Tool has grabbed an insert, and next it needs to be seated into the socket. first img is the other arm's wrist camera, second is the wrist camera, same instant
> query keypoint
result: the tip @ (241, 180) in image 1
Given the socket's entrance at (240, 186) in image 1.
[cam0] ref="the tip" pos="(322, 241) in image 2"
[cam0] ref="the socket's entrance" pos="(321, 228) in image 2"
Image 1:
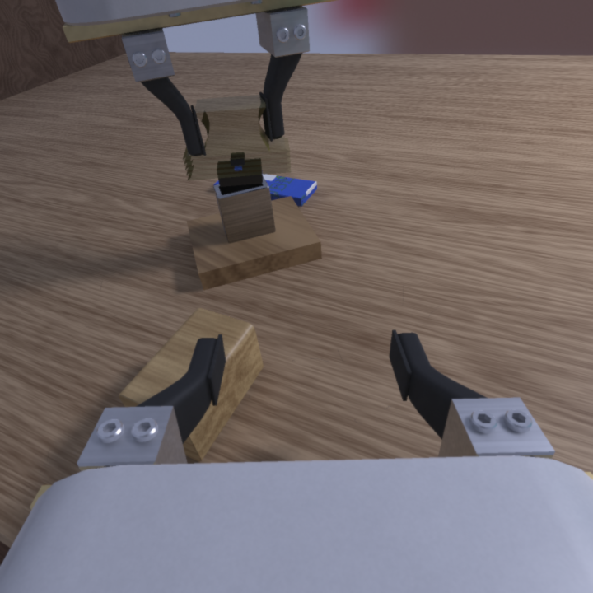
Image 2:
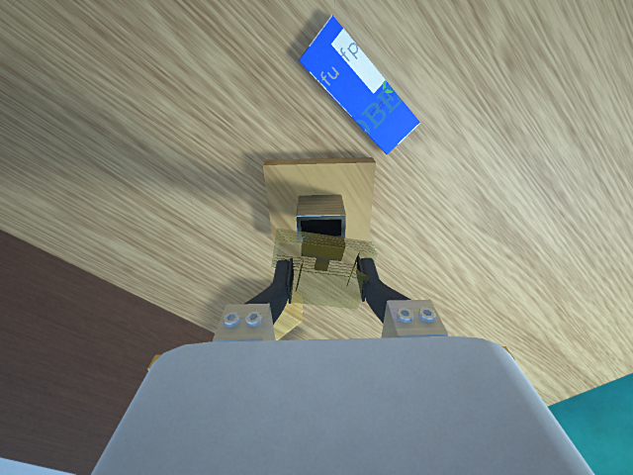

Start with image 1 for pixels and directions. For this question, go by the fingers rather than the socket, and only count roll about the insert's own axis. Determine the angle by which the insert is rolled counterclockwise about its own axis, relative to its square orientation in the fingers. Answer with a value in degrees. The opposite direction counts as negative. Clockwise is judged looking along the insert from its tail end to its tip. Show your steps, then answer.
Across its tip, its midline runs from (221, 182) to (261, 179)
Square in the fingers, that would run from (221, 184) to (261, 177)
So it's rolled about 13° clockwise
Final answer: -13
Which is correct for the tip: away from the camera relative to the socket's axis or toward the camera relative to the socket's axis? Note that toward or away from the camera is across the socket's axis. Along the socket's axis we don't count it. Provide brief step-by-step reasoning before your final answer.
Image 1: tip at (241, 180), socket at (240, 186)
Image 2: tip at (322, 241), socket at (321, 228)
Let g be the gap along the axis, d the offset away from image 1's camera, and s the offset to the right in image 1
s ≈ 1.1 mm
In image 1 it looks 2.9 mm out along the axis: 0.9 g + 0.44 d = 2.9
In image 2 it looks 8.5 mm out along the axis: 0.5 g - 0.86 d + 0.12 s = 8.5
Solving: g = 6.2 mm, d = -6.1 mm
Final answer: Toward
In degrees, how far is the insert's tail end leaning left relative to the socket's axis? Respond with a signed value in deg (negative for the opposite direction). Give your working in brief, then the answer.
Tip at (241, 180)
30 mm back along its center line: (233, 128)
If it were straight, that would be at (231, 128)
The difference has a component of 2.6 px right
At about 1.89 px/mm, that's 2.6 / 1.89 = 1.4 mm
Its tail end leans asin(1.4 / 30) = 3° that way, so its tip points left
Final answer: -3
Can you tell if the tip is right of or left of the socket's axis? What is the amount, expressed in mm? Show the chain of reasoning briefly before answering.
Tip at (241, 180), socket at (240, 186)
Gap along the axis ≈ 6.2 mm
Pushed straight in, it lands at (243, 190)
Its miss has a component of 1.8 px right
Scale that way ≈ 1.69 px/mm
Offset = 1.8 / 1.69 = 1.1 mm
Final answer: Right, 1.1 mm
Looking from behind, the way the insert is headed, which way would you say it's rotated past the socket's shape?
Clockwise.
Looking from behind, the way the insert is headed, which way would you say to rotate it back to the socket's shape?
Counterclockwise.
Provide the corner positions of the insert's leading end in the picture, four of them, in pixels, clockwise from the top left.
(221, 178), (261, 174), (261, 183), (220, 186)
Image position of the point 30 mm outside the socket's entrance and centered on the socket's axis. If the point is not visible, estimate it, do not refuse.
(230, 136)
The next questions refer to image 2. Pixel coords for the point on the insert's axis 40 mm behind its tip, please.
(327, 286)
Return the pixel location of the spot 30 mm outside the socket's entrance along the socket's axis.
(322, 256)
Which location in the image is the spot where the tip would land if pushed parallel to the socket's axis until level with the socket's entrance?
(321, 236)
